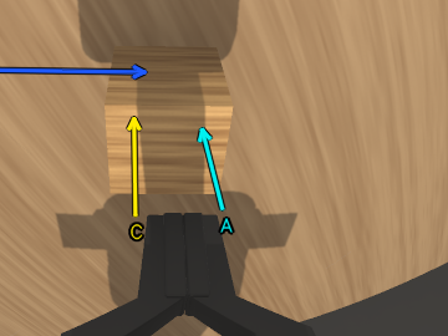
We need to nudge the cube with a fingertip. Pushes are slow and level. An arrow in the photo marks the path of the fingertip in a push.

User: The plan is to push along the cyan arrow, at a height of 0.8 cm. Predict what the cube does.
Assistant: It slides, and turns counterclockwise by about 15° (seen from above).

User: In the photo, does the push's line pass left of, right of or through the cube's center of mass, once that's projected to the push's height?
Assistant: Right of it

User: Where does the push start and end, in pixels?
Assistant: From (222, 208) to (202, 129)
